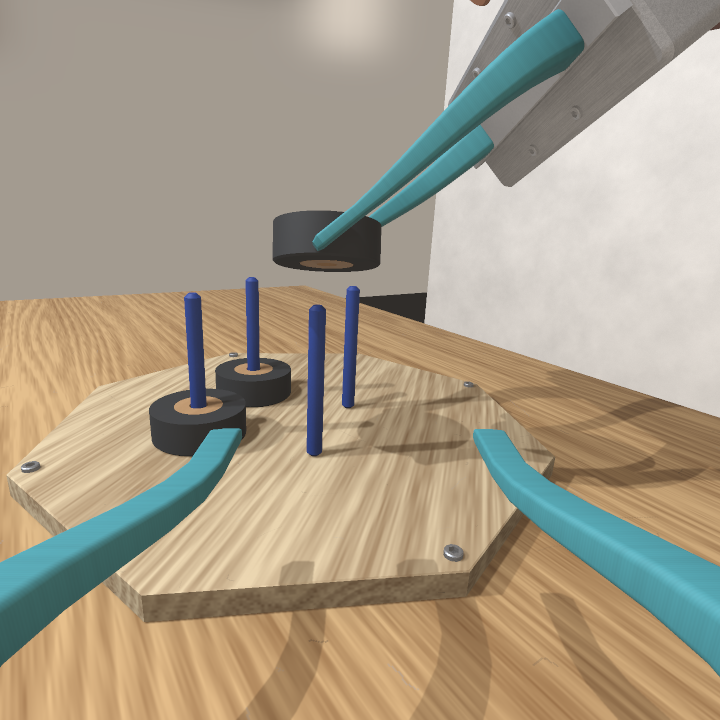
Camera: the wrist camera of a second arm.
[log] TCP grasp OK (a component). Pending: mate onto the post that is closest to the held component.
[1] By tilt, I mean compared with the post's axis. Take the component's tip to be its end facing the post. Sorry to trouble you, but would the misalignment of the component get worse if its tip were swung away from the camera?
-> No
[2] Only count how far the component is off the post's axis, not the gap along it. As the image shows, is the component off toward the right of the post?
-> Yes
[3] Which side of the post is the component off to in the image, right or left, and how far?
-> Right, 3.1 mm
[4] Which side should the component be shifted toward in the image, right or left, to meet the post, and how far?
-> Left, 3.1 mm
